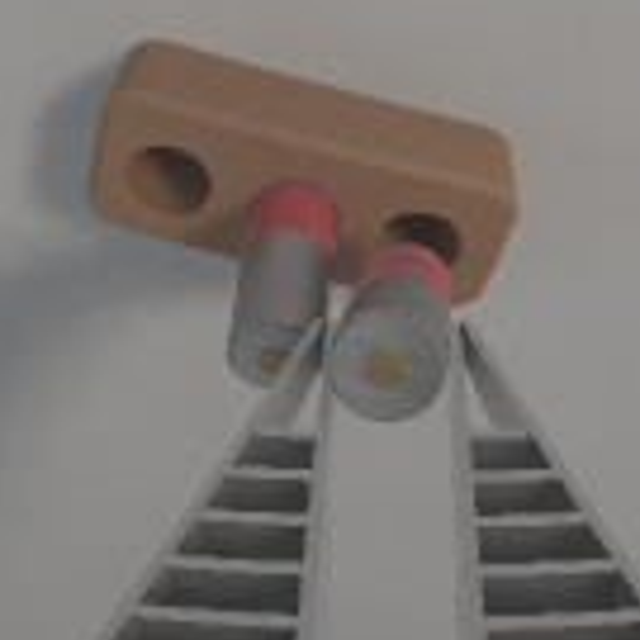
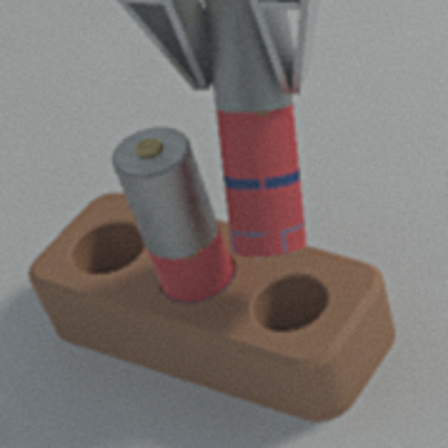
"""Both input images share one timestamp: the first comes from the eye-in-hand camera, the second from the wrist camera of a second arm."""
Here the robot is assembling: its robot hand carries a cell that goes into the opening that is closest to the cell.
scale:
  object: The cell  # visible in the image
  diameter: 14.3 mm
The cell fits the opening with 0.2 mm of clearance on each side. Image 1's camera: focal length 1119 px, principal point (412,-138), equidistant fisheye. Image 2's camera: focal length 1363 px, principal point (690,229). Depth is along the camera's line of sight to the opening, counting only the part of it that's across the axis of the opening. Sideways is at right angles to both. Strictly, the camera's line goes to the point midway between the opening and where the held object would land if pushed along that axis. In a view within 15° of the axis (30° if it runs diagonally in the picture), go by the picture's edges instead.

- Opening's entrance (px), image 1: (417,247)
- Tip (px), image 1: (406,285)
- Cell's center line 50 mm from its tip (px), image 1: (385,366)
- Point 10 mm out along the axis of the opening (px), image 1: (418,285)
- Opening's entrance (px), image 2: (289,302)
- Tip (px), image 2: (269,247)
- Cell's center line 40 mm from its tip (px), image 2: (248,42)
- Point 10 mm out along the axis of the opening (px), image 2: (279,268)
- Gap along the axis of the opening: 13.0 mm
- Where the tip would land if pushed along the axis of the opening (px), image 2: (283,292)
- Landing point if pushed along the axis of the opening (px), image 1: (405,236)
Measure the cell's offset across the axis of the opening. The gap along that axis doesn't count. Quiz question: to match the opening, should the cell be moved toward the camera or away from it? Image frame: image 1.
Away from it
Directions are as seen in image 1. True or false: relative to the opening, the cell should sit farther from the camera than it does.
True
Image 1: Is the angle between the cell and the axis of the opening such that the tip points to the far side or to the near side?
Far side
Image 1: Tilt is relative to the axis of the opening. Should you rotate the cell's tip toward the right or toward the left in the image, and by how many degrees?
Toward the left, 3°
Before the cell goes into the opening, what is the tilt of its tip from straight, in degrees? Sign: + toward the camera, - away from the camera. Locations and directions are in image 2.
+29°
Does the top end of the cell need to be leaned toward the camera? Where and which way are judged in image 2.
Yes
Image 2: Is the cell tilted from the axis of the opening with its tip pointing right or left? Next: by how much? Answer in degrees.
Left, 11°
